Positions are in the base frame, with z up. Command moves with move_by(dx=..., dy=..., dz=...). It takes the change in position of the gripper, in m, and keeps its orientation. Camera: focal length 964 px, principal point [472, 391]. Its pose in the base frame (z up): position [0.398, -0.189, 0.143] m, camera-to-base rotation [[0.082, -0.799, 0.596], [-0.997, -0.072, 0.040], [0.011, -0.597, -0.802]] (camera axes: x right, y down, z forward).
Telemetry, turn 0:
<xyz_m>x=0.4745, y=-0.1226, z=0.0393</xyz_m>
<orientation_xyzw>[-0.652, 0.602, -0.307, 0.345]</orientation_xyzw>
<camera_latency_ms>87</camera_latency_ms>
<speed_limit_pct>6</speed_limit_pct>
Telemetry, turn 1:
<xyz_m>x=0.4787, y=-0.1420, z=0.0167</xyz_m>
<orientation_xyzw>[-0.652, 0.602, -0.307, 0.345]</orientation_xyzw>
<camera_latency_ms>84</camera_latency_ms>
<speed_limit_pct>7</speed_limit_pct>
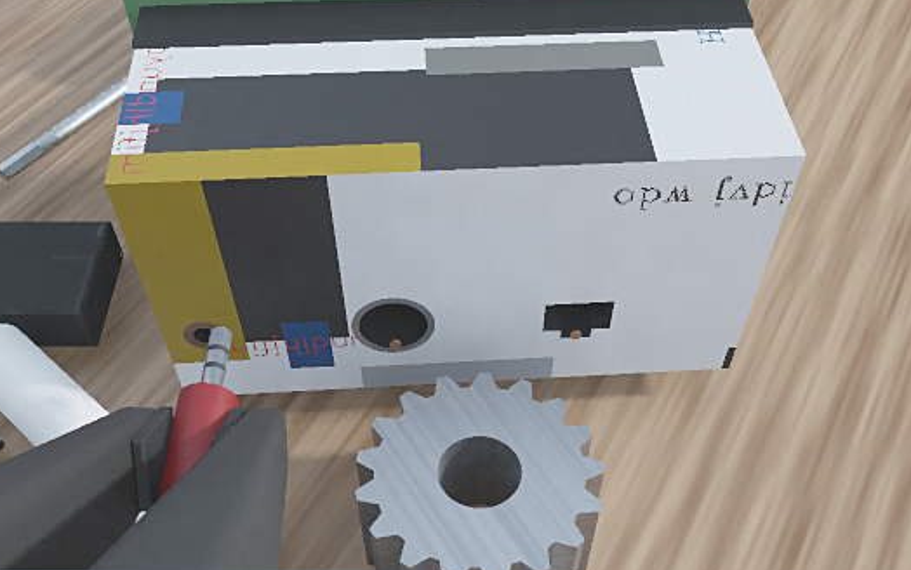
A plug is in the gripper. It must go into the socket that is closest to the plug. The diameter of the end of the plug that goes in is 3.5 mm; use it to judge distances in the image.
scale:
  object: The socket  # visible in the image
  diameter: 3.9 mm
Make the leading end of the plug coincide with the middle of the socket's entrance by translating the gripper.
move_by(dx=0.0019, dy=0.0042, dz=-0.0039)
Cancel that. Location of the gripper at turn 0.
x=0.4745, y=-0.1226, z=0.0393
